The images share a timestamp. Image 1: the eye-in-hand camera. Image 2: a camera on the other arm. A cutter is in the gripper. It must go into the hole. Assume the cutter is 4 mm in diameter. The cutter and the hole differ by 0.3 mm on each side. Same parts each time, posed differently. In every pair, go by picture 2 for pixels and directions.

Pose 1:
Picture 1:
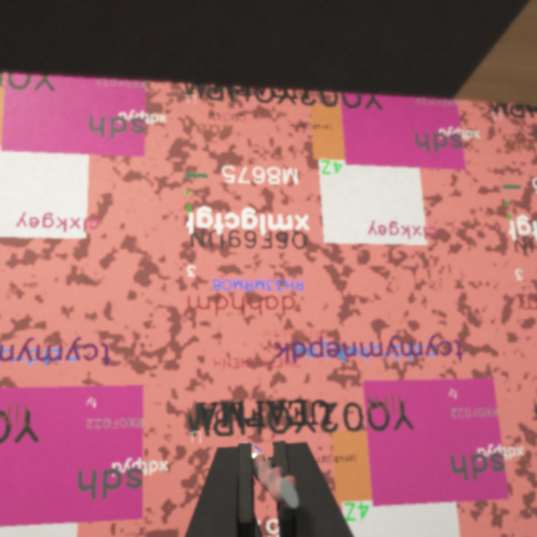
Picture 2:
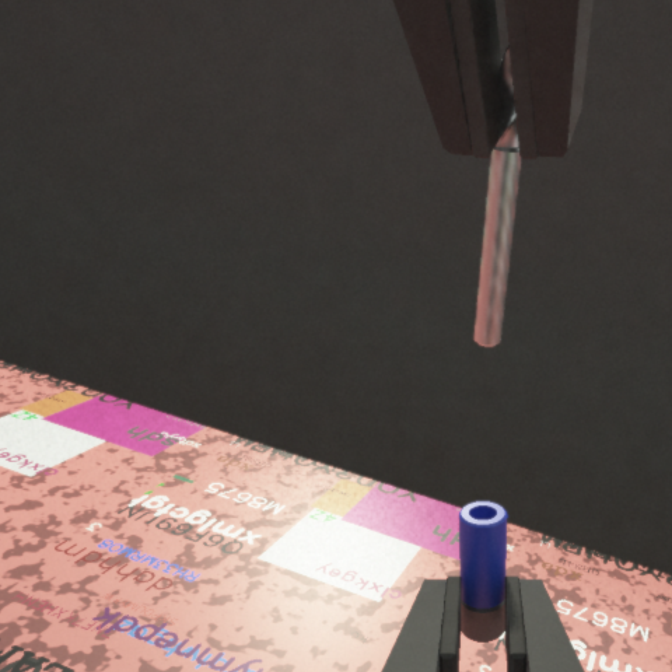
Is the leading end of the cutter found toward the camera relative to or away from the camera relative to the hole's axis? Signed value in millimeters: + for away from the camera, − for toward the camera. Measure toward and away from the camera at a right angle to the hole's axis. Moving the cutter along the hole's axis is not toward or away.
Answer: 2.8

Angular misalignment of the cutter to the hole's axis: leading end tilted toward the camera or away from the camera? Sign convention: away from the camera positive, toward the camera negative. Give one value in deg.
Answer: 7
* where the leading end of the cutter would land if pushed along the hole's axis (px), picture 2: (486, 503)
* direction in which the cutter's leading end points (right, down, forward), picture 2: [-0.09, 0.84, 0.53]
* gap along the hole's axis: 27.4 mm

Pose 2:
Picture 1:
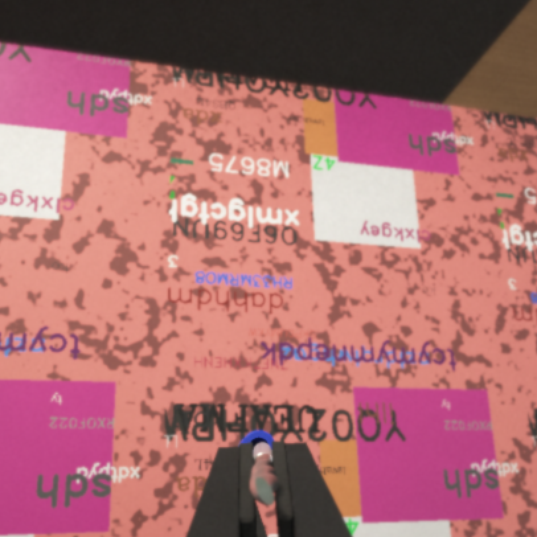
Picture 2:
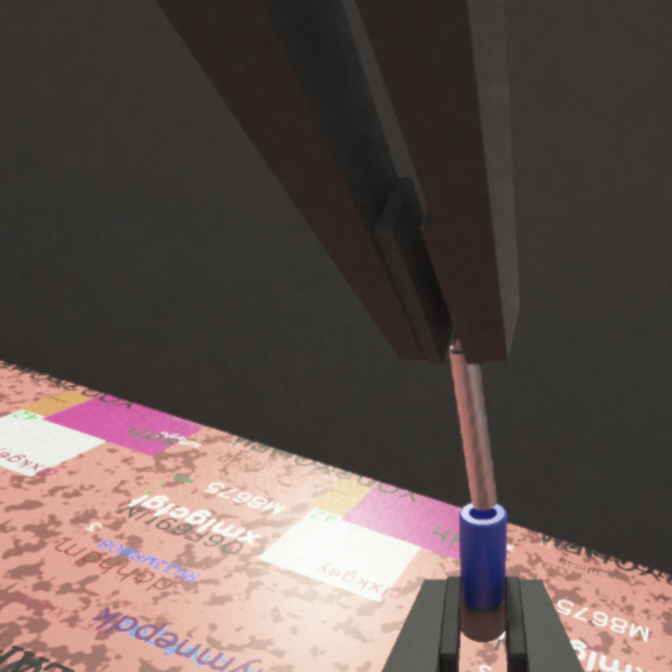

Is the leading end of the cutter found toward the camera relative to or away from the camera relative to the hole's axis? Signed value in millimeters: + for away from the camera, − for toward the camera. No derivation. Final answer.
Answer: -1.0

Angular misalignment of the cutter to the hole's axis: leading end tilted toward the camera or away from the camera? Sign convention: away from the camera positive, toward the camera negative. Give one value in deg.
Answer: 5
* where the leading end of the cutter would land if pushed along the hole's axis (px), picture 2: (485, 516)
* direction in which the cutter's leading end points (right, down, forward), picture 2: [0.11, 0.86, 0.50]
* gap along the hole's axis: 2.1 mm

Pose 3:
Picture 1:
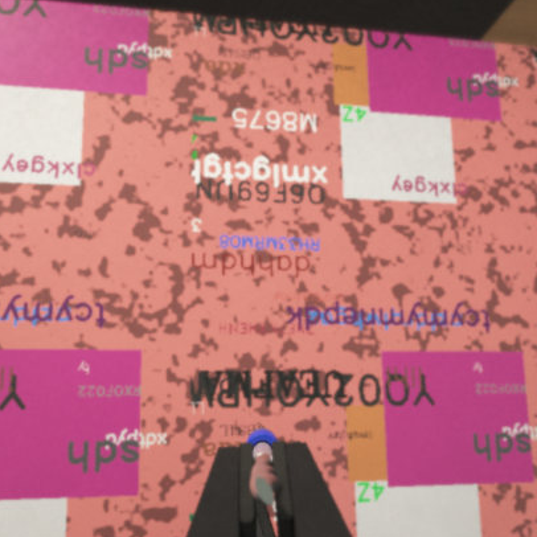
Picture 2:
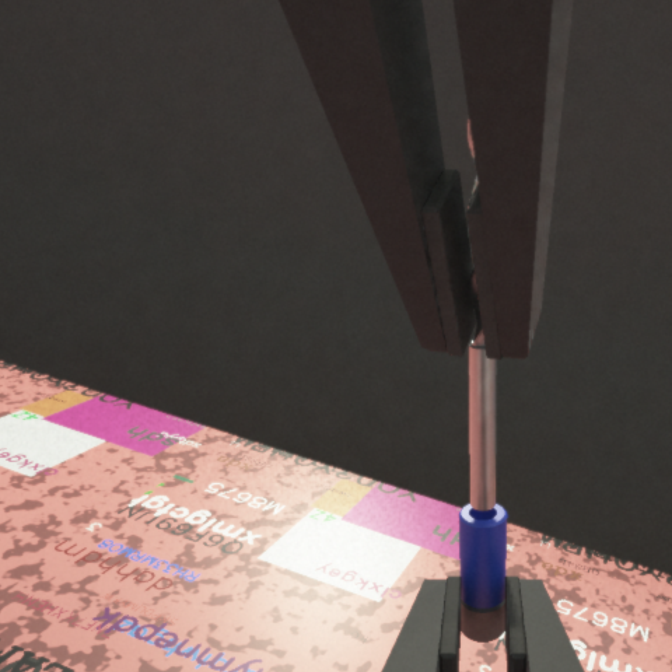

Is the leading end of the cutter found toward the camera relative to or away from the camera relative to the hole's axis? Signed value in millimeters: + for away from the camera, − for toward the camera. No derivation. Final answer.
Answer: 0.0

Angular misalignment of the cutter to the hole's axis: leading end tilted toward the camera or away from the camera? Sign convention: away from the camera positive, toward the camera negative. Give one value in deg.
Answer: 0
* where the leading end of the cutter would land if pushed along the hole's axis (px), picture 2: (482, 512)
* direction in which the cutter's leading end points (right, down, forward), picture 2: [0.00, 0.90, 0.43]
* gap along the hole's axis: 1.2 mm

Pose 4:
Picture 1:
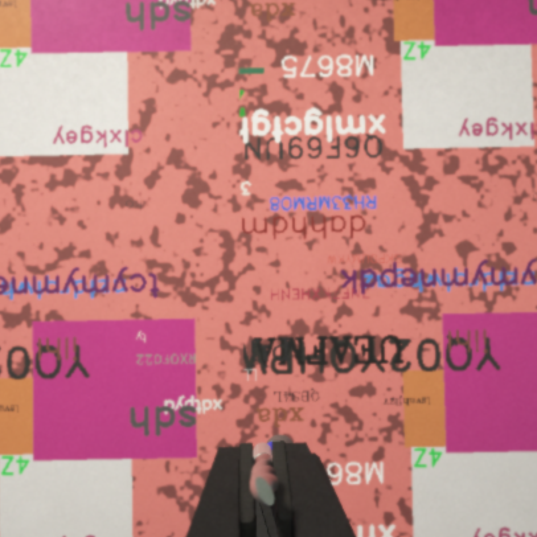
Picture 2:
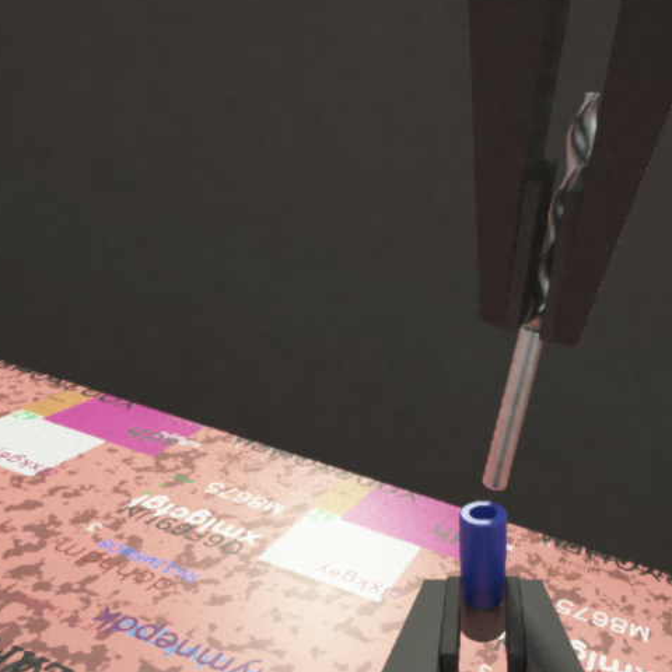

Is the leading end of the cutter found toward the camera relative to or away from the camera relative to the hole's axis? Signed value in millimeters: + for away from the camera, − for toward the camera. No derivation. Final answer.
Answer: 5.4

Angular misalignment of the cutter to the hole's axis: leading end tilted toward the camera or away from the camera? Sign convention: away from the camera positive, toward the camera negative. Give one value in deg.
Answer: -6
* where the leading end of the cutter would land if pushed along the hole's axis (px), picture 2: (493, 495)
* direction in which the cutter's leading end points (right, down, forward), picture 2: [-0.22, 0.92, 0.33]
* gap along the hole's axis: 1.9 mm

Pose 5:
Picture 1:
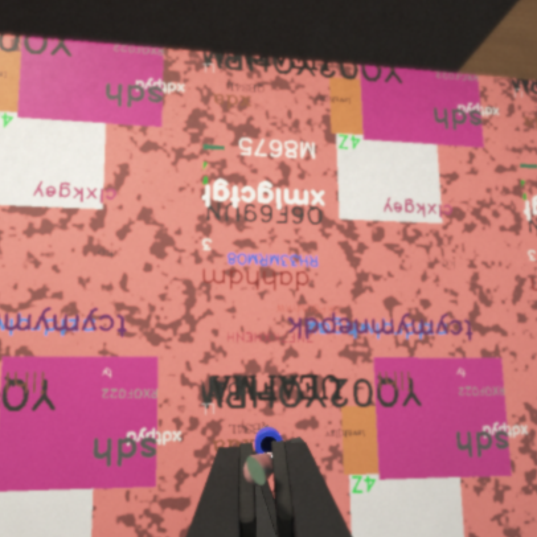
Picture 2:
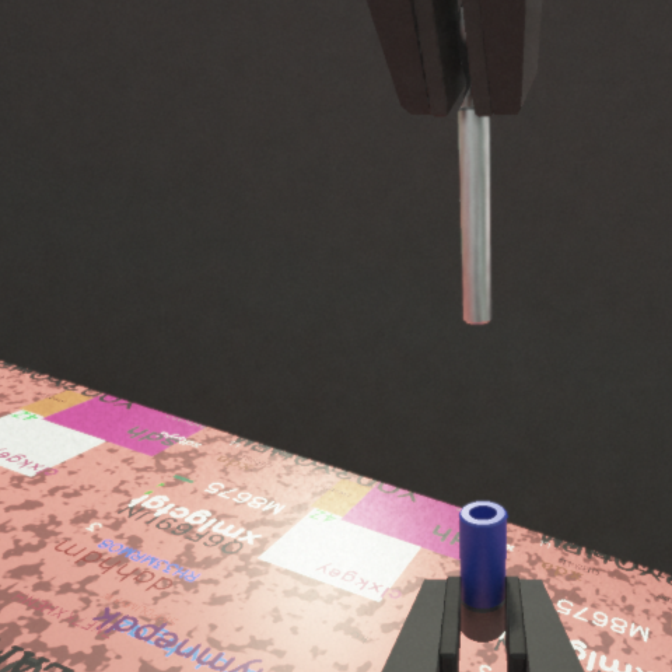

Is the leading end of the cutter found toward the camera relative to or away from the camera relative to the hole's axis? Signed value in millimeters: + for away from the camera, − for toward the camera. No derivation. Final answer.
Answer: -1.1

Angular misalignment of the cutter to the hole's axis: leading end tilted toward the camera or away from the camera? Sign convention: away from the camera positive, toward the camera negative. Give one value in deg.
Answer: -5
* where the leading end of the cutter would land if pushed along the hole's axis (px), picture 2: (478, 516)
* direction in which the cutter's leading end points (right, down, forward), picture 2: [0.02, 0.94, 0.35]
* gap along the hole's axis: 31.5 mm
